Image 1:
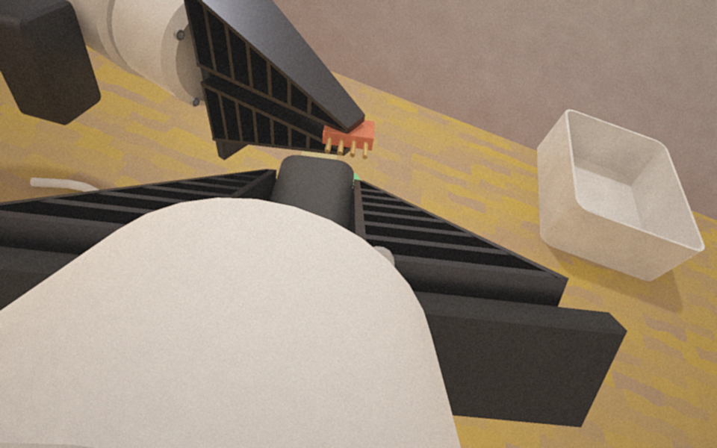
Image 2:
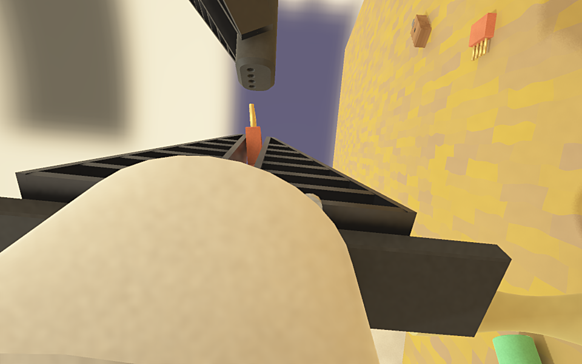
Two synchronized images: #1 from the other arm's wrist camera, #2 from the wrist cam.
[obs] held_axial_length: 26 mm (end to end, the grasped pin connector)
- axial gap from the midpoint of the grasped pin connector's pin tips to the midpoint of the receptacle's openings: 10.5 mm
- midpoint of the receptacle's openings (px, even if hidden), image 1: (319, 167)
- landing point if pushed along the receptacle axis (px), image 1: (344, 171)
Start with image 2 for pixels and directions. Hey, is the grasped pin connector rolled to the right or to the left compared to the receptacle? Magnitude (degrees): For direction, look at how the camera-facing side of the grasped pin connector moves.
left, 1°
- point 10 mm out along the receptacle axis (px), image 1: (322, 151)
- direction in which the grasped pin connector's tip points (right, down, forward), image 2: [-0.08, -0.99, 0.12]
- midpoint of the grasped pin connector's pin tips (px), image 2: (252, 110)
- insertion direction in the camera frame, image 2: [0.03, -0.99, 0.14]
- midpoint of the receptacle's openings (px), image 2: (251, 78)
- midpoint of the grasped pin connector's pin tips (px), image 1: (346, 154)
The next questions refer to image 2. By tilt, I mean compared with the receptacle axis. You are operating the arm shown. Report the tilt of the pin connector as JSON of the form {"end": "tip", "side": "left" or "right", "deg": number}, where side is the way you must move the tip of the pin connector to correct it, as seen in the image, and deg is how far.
{"end": "tip", "side": "right", "deg": 7}
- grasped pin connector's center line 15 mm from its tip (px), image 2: (254, 143)
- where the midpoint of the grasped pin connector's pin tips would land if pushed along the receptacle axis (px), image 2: (253, 88)
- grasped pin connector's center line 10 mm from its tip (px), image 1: (347, 141)
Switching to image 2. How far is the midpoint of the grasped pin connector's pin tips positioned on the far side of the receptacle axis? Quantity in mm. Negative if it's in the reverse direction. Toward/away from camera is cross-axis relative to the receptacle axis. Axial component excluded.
9.5
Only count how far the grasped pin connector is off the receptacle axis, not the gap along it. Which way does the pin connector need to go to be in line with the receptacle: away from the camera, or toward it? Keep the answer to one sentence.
It needs to go toward the camera.
